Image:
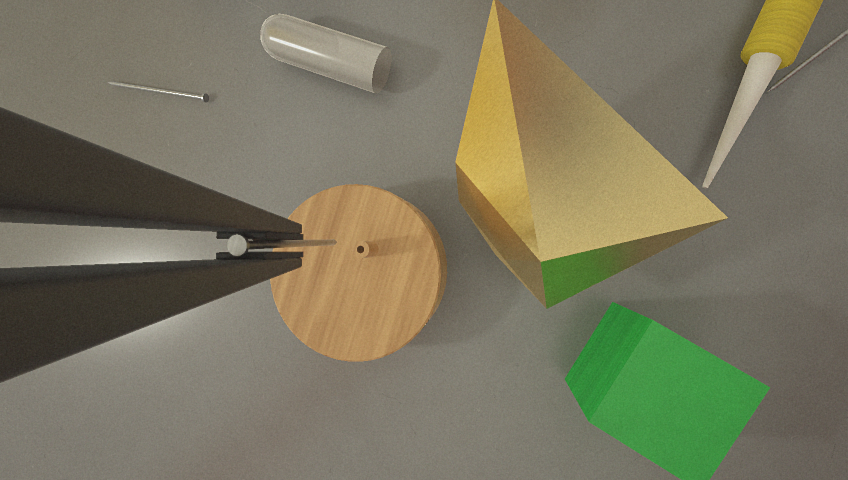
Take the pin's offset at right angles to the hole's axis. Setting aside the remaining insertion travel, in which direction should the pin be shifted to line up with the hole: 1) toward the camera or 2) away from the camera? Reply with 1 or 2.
1
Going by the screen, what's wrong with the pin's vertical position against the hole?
It's high
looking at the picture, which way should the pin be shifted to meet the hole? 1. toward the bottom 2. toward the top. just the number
1
